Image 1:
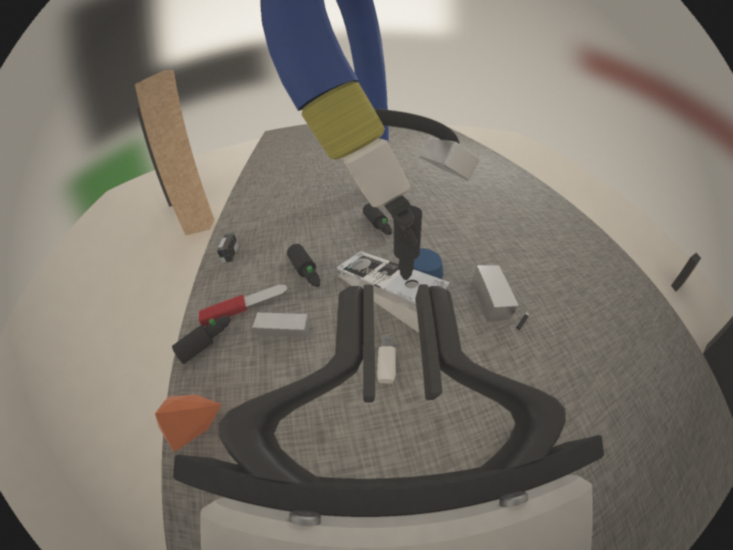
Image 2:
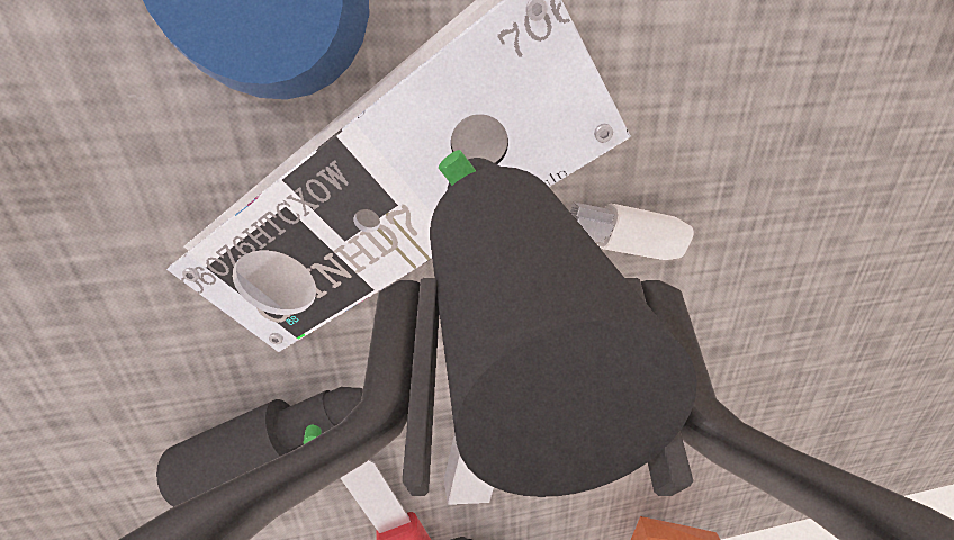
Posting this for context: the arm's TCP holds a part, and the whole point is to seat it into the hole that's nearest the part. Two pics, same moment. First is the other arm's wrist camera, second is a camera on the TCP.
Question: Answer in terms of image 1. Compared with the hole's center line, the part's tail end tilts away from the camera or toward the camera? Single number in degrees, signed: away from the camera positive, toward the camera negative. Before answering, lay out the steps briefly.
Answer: If it were straight, the part would be seen about 54° from end-on
It's seen about 47° from end-on
Its tail end leans 54 - 47 = 7° toward the camera, so its tip points away from the camera
Answer: -7
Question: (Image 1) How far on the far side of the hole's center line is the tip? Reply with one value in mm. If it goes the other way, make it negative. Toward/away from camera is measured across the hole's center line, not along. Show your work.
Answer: Image 1: tip at (405, 278), hole at (411, 283)
Image 2: tip at (472, 175), hole at (479, 143)
Let g be the gap along the axis, d the offset away from image 1's camera, and s the offset to the right in image 1
s ≈ -5.8 mm
In image 1 it looks 6.5 mm out along the axis: 0.79 g + 0.61 d + 0.01 s = 6.5
In image 2 it looks -2.2 mm across the axis (right is positive): -0.96 d + 0.29 s = -2.2
Solving: g = 7.9 mm, d = 0.5 mm
Answer: 0.5
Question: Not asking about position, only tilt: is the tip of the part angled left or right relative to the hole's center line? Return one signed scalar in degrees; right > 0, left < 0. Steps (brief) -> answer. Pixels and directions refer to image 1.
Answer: Tip at (405, 278)
30 mm back along its center line: (406, 256)
If it were straight, that would be at (402, 254)
The difference has a component of 3.5 px right
At about 1.0 px/mm, that's 3.5 / 1.0 = 3.5 mm
Its tail end leans asin(3.5 / 30) = 7° that way, so its tip points left
Answer: -7
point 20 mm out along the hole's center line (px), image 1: (410, 268)
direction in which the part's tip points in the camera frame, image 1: [0.07, 0.73, 0.68]
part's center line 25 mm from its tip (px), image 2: (488, 213)
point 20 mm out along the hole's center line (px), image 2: (480, 174)
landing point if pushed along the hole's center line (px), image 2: (472, 163)
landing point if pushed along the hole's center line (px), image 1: (406, 284)
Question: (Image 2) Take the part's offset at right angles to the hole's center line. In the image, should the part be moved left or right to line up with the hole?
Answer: Right
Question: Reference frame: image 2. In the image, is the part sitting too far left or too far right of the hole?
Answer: Left
